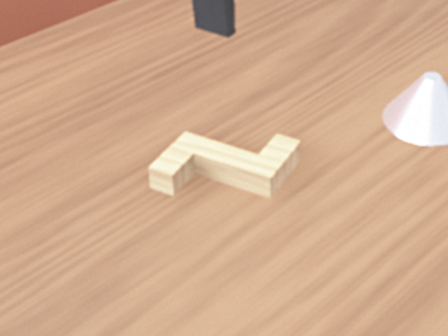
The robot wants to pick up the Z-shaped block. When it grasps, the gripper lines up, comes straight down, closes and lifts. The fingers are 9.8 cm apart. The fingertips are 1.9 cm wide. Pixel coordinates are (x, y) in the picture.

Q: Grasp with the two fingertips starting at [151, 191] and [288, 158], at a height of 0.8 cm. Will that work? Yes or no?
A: No
